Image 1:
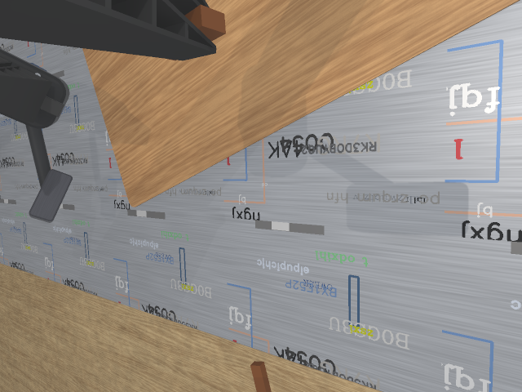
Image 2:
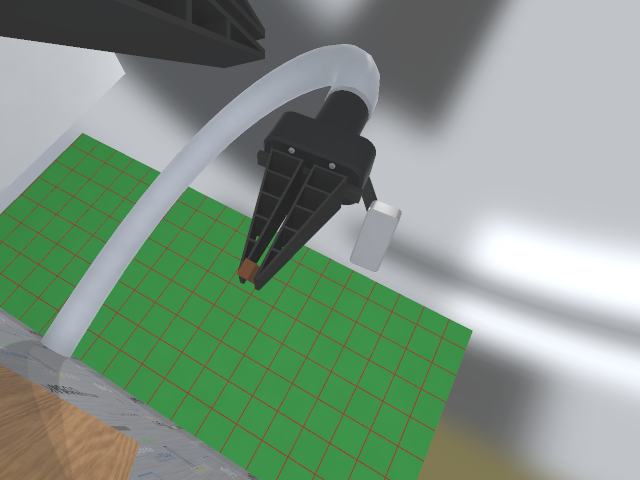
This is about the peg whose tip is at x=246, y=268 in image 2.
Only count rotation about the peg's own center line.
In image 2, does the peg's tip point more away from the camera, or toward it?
toward
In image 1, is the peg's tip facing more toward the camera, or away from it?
away
